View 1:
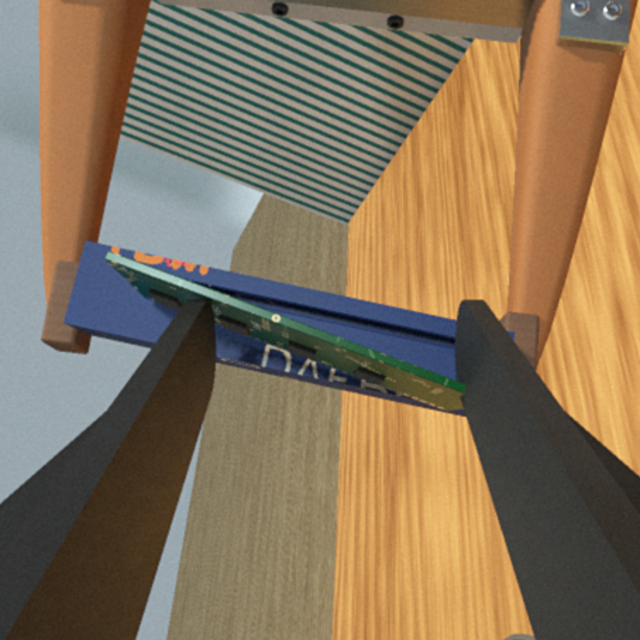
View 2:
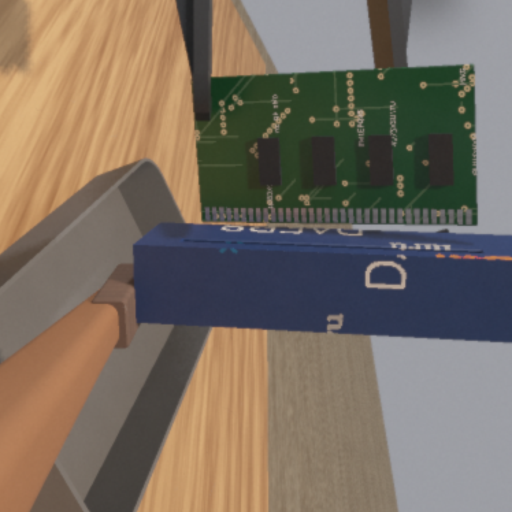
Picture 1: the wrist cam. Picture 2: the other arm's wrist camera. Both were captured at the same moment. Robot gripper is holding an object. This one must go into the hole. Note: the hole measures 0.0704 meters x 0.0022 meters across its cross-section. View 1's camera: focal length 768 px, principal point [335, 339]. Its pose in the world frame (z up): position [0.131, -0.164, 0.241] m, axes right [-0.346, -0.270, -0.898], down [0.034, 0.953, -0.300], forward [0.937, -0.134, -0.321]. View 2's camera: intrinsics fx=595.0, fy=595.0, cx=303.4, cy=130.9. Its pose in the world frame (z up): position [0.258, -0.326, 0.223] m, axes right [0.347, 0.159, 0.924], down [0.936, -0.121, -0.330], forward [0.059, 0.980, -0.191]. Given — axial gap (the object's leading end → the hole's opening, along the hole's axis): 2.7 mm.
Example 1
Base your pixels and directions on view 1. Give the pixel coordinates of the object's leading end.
[297, 351]

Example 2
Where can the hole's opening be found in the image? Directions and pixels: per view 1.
[309, 312]

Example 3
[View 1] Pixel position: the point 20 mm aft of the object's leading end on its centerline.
[299, 340]

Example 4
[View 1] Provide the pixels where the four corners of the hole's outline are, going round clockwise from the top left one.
[161, 275], [462, 339], [460, 349], [158, 284]

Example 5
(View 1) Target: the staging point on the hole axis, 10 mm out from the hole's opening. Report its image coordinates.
[308, 303]

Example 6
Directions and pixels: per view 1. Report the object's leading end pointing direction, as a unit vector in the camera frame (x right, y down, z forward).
[-0.06, 0.12, 0.99]

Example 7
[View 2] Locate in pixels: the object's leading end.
[332, 223]

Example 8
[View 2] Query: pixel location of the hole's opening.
[328, 245]

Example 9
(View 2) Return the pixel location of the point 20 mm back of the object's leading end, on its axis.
[328, 144]

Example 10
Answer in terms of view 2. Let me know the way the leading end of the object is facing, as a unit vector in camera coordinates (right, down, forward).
[0.05, 0.99, 0.11]

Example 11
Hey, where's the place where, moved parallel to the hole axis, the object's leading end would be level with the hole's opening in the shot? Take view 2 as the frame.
[332, 233]

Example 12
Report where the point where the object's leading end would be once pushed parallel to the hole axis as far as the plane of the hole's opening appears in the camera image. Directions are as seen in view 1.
[298, 353]

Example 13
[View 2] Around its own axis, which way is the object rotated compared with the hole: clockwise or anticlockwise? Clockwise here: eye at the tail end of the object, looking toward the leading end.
Clockwise

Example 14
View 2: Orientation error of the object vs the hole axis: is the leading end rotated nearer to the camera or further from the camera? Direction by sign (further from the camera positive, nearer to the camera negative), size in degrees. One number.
0

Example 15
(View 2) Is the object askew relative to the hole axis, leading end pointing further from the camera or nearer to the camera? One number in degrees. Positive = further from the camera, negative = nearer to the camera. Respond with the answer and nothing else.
0

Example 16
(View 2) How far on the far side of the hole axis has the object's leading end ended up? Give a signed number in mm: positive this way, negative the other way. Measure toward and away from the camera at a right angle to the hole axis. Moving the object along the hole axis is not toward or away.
+9.4

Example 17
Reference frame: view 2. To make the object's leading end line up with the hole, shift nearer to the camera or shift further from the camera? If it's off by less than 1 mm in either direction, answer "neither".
Nearer

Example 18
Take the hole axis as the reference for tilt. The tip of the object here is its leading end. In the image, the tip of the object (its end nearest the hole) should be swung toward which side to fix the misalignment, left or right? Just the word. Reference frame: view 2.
left

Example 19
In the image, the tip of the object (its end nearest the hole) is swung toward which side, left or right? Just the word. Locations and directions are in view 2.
right

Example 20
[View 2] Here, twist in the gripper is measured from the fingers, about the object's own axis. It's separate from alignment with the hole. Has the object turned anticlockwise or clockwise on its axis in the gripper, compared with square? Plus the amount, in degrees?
Clockwise, 20°

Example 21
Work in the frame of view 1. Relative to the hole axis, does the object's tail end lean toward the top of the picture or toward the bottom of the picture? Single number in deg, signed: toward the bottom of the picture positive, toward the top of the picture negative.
+1
